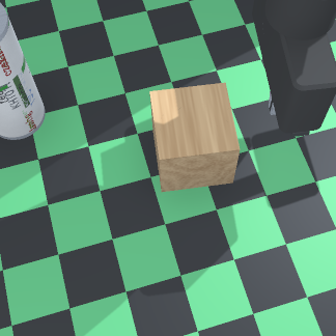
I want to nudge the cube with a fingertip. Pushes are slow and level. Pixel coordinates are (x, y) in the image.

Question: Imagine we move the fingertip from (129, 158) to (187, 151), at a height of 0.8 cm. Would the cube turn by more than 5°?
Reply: No
